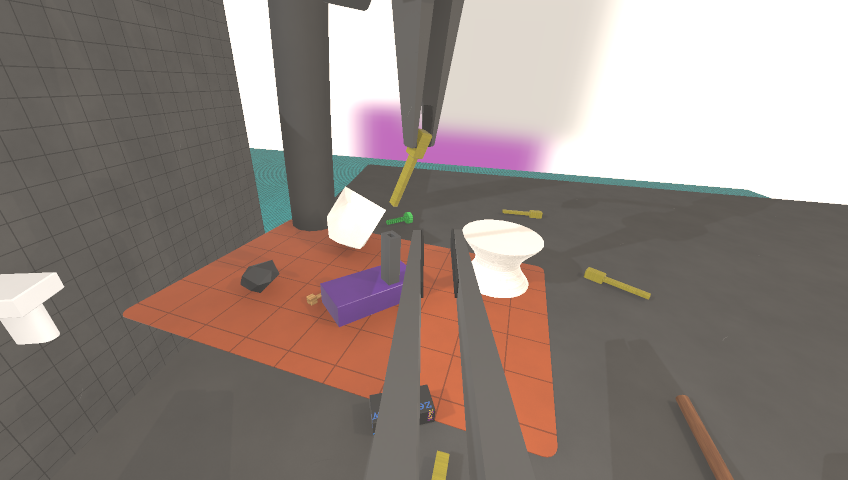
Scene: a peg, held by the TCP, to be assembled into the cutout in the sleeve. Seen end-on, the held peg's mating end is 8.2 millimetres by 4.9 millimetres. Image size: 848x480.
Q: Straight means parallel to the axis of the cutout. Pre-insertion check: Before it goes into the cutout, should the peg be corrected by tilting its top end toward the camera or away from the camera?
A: Its top end should be tilted 5.8° away from the camera.
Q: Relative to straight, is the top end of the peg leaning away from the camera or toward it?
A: It leans 5.8 degrees toward the camera.
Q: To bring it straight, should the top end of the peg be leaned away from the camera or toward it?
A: Lean it 5.8 degrees away from the camera.
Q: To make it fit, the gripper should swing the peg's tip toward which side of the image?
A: Right
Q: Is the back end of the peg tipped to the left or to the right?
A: right
